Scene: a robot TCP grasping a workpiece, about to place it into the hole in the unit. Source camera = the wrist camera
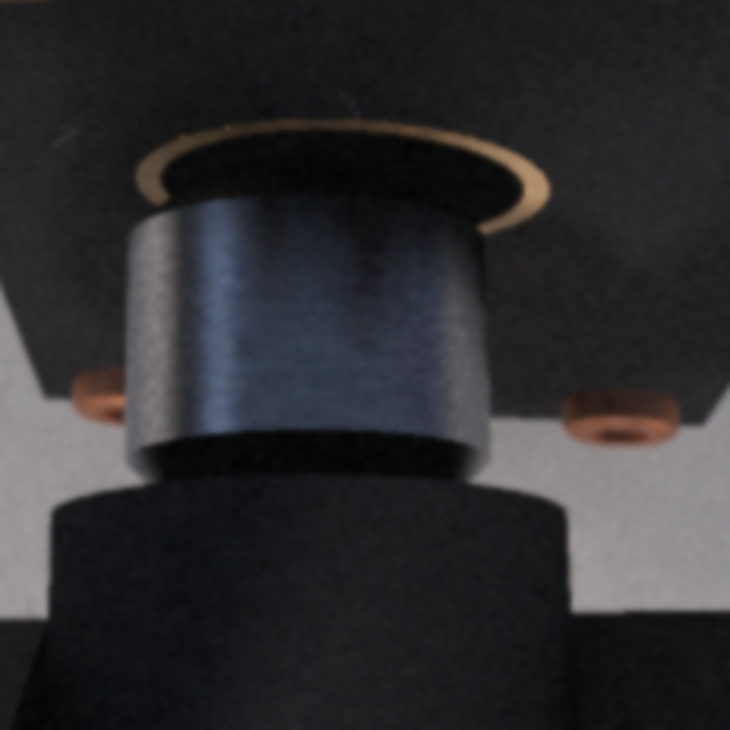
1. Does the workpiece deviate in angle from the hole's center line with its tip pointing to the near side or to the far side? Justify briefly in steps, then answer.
Tip at (305, 190)
20 mm back along its center line: (309, 667)
If it were straight, that would be at (287, 665)
The difference has a component of 2.0 px to the far side
At about 3.2 px/mm, that's 2.0 / 3.2 = 0.6 mm
Its back end leans asin(0.6 / 20) = 2° that way, so its tip points to the near side
So: Near side
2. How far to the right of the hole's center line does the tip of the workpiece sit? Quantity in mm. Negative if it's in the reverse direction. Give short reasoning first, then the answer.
Tip at (305, 190), hole at (341, 186)
Gap along the axis ≈ 0.4 mm
Pushed straight in, it lands at (305, 180)
Its miss has a component of 36.4 px left
Scale that way ≈ 23.03 px/mm
Offset = 36.4 / 23.03 = 1.6 mm
So: -1.6
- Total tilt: 3 degrees
